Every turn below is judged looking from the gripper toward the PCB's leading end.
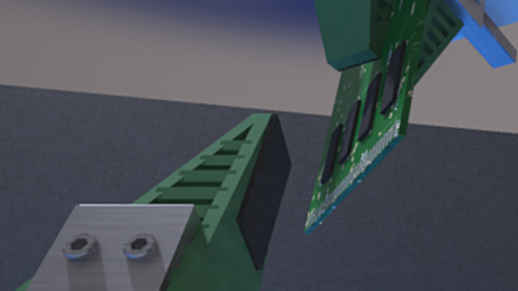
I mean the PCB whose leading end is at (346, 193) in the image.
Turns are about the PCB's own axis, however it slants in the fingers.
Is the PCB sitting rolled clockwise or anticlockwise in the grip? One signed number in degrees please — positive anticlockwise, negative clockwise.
-31
